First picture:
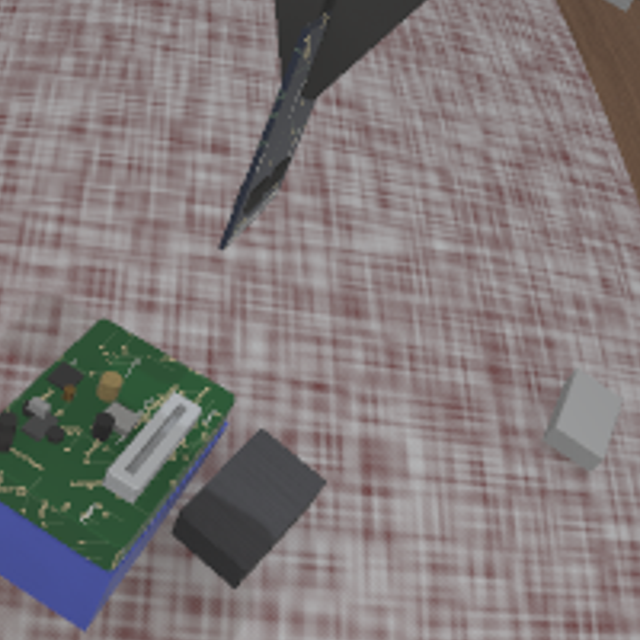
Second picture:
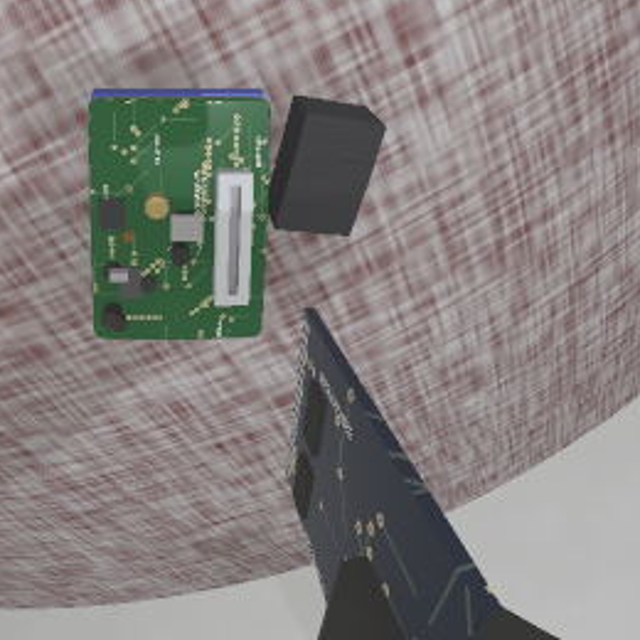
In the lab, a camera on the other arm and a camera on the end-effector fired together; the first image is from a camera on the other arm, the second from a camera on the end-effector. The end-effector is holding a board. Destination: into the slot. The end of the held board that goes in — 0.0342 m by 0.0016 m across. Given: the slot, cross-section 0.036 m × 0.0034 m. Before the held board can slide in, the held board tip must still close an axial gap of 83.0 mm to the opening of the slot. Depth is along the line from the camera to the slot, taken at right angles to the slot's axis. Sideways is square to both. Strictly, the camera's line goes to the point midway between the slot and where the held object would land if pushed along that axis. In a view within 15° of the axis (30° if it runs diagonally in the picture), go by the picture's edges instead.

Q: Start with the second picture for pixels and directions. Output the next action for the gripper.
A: It's lined up and straight, so push it straight in.
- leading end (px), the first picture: [248, 221]
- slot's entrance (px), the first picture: [157, 437]
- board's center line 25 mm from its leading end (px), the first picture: [282, 137]
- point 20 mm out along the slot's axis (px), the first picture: [176, 393]
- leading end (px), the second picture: [299, 395]
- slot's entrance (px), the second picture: [234, 242]
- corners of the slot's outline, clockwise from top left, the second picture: [230, 185], [241, 185], [237, 295], [227, 295]
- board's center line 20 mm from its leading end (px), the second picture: [331, 472]
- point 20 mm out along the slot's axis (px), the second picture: [244, 266]
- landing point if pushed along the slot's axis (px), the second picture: [235, 241]
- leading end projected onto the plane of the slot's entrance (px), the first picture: [158, 437]
